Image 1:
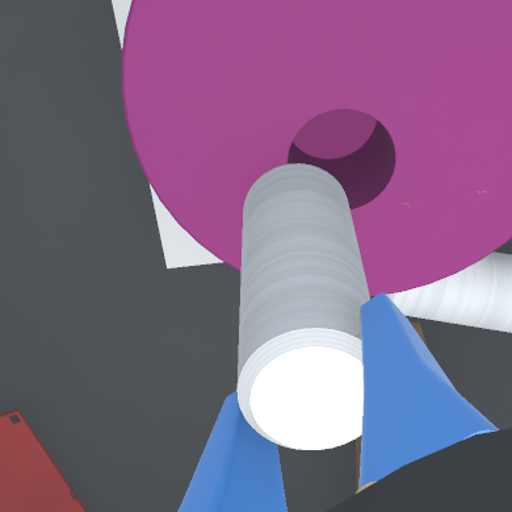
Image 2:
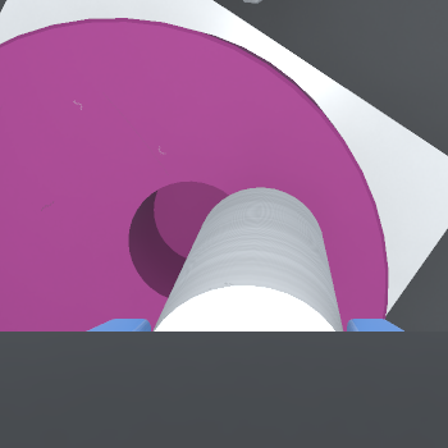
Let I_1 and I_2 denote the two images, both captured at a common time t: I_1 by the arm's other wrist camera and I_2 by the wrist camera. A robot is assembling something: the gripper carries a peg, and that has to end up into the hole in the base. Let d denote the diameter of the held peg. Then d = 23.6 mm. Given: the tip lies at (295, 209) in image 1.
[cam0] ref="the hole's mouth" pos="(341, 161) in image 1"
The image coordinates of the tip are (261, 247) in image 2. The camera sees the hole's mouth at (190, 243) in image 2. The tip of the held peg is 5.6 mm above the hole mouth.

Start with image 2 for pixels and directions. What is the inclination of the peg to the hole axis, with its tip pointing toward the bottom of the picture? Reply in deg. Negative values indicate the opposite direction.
0

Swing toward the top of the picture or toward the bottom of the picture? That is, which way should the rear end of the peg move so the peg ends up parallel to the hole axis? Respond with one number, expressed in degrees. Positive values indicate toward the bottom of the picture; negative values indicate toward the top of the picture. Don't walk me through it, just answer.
0

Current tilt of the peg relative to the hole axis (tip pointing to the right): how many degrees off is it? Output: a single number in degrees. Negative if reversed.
0

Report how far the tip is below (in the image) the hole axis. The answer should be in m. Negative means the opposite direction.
-0.0004
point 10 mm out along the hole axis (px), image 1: (345, 178)
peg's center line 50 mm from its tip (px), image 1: (307, 331)
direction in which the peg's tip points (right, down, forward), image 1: [0.00, -0.49, 0.87]
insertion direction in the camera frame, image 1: [0.00, -0.49, 0.87]
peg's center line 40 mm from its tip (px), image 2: (253, 313)
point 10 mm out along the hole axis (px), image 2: (185, 255)
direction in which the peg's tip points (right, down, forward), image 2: [0.00, -0.27, 0.96]
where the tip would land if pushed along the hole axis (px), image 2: (261, 241)
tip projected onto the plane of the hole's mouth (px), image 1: (294, 199)

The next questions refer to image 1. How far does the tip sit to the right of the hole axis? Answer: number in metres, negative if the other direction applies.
-0.0119
